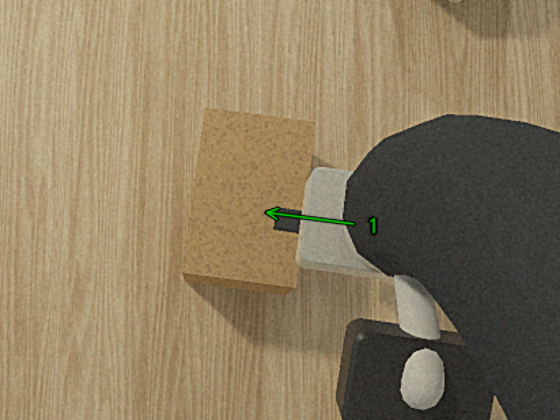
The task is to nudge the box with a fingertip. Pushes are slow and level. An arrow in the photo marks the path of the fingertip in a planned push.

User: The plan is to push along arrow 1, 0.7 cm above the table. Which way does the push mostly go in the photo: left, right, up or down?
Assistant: left

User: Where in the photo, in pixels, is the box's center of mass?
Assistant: (247, 205)

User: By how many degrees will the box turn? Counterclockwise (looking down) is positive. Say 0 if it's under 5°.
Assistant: 0
